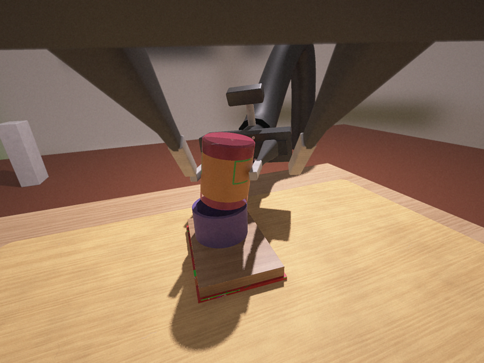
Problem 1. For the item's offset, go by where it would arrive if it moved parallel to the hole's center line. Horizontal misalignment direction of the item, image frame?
right
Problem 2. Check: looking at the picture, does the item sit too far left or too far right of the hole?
Too far right
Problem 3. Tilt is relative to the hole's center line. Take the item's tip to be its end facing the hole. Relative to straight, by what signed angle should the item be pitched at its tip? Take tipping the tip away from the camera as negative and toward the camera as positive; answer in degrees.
+3°
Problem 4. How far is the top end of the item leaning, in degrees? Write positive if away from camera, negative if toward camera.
-3°
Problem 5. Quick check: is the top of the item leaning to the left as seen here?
No.
